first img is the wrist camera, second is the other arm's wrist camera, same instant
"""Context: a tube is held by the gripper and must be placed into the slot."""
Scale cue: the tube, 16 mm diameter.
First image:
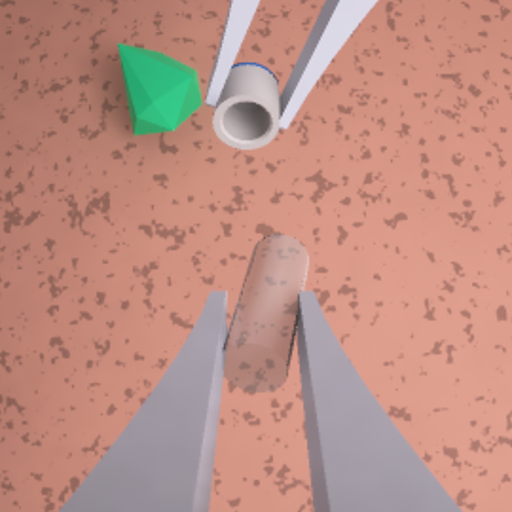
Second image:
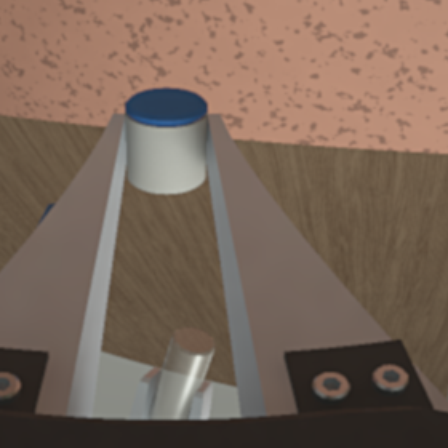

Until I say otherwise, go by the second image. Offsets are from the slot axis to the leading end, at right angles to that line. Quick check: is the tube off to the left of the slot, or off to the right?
It's off to the right.
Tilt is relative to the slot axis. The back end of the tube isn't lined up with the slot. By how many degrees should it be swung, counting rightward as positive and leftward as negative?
+12°
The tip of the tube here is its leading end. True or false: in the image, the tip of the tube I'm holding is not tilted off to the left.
True
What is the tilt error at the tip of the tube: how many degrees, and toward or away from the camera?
6° away from the camera
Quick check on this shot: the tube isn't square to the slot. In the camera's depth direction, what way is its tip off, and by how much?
Away from the camera, 6°
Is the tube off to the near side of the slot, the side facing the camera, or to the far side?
near
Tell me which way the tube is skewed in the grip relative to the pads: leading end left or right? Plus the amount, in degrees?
9° right
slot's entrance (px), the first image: [246, 123]
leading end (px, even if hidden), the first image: [281, 256]
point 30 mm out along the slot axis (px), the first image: [244, 176]
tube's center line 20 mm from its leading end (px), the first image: [269, 301]
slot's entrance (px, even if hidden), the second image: [166, 173]
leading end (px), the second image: [194, 339]
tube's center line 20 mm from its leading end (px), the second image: [181, 377]
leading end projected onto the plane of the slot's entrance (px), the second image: [200, 182]
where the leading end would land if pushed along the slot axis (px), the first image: [278, 119]
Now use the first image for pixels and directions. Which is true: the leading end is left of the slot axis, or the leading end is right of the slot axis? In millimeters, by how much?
11.4 mm right
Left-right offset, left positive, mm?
-11.4 mm
